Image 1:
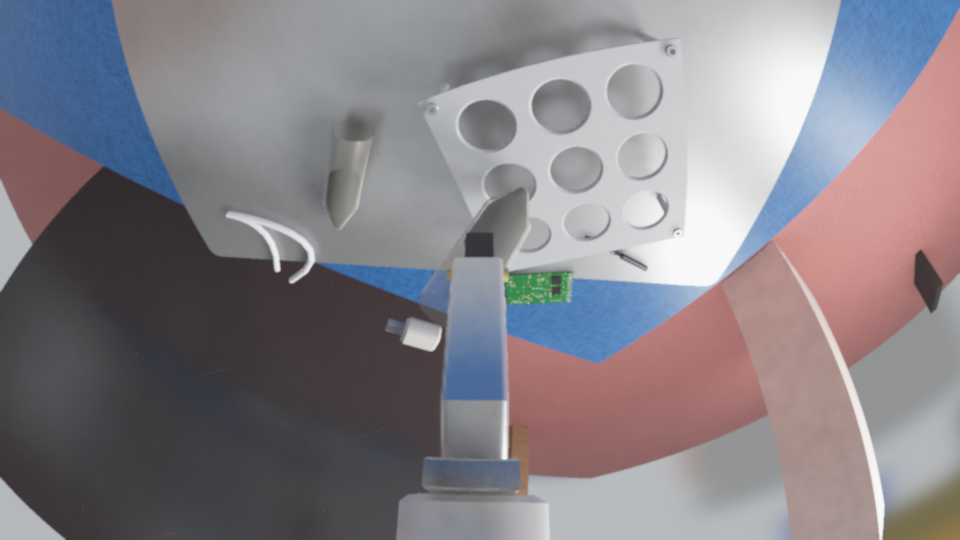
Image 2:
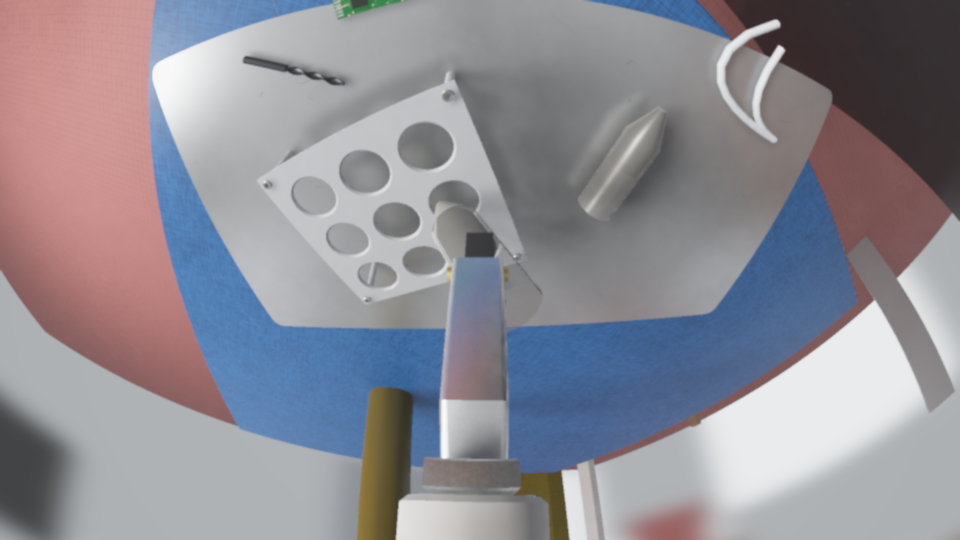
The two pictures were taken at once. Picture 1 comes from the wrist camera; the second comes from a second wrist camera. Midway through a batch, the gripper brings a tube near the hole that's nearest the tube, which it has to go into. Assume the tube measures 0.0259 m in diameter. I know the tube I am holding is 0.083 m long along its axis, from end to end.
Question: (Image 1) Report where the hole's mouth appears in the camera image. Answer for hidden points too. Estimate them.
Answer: (509, 186)
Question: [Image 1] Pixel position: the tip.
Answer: (522, 191)
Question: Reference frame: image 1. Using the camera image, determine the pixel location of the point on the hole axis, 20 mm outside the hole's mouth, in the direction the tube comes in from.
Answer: (509, 208)
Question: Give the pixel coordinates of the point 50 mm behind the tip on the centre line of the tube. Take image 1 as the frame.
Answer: (482, 255)
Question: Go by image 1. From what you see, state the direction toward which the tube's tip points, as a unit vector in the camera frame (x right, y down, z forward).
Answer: [0.43, -0.71, 0.55]
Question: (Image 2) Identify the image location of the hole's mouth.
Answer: (454, 202)
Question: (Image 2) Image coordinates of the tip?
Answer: (441, 205)
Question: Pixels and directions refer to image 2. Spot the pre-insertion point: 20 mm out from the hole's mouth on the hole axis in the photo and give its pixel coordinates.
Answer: (454, 224)
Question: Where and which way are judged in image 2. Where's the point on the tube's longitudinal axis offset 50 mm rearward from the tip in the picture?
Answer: (478, 258)
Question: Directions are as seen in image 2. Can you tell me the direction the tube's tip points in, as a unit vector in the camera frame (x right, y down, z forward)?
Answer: [-0.41, -0.61, 0.68]
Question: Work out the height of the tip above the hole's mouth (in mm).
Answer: 3.5 mm
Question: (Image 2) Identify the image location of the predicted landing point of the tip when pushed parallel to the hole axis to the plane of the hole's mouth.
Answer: (441, 202)
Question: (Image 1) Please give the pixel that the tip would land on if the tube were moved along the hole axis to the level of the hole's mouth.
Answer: (522, 187)
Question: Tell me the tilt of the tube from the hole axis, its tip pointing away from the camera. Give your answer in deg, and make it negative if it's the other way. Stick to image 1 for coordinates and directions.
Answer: -3.1
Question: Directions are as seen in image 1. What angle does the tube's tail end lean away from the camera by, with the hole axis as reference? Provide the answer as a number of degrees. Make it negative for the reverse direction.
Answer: 3.1
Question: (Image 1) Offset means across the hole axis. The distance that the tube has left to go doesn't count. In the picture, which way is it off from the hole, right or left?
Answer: right
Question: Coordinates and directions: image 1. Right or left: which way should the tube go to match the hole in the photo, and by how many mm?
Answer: Left, 7.3 mm
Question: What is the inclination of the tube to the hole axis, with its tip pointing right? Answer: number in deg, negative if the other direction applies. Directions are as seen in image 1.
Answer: 22.3
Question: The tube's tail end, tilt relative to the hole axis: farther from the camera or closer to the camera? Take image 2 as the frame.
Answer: Closer
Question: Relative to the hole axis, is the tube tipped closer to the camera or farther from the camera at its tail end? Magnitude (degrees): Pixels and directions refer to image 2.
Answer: Closer, 7.4 degrees
